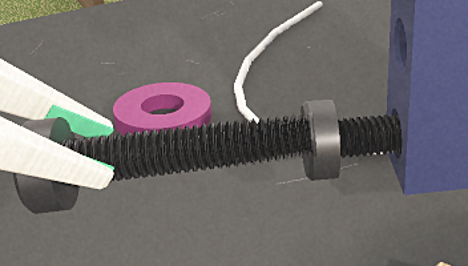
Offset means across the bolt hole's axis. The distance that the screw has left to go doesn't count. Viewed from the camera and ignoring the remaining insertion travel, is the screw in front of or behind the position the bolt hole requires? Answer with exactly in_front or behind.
in_front

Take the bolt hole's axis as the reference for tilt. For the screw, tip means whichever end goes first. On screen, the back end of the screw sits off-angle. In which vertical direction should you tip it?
Up

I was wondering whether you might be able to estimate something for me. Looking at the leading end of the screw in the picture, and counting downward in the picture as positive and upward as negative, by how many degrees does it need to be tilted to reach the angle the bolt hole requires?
+2°

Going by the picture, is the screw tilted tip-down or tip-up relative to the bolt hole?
tip-up

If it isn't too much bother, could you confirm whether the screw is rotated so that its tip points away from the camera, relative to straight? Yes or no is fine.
No

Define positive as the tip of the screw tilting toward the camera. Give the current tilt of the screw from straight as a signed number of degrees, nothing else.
8

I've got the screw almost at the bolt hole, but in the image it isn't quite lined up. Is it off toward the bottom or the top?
bottom

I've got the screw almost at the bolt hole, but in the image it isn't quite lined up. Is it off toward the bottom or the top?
bottom

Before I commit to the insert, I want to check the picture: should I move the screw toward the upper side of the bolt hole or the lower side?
Move it toward the upper side in the picture.
